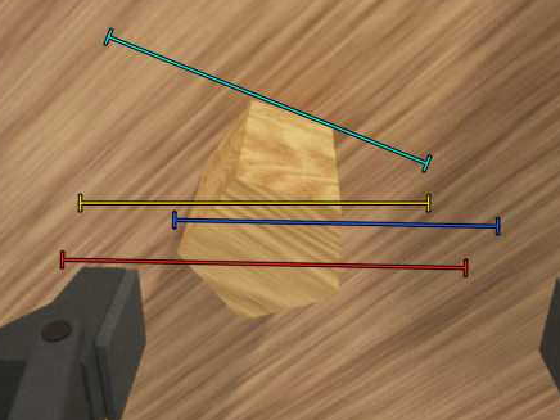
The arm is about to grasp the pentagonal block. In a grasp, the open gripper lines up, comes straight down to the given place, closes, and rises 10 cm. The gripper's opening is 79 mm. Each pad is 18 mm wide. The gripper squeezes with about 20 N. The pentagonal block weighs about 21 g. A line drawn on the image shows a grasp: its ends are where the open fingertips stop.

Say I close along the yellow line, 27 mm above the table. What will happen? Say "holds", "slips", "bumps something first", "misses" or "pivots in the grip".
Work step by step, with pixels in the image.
Open fingertips: (80, 203) and (428, 203)
Way in: clear.
The fingers overlap it by 16 mm from their tips.
Width at the pads: 32 mm
Once gripped, the pads press on it head-on.
Weight: about 21 g
Center of mass: (271, 201), 3 mm horizontally from the middle of where it's gripped
The pads can hold that.
Answer: holds
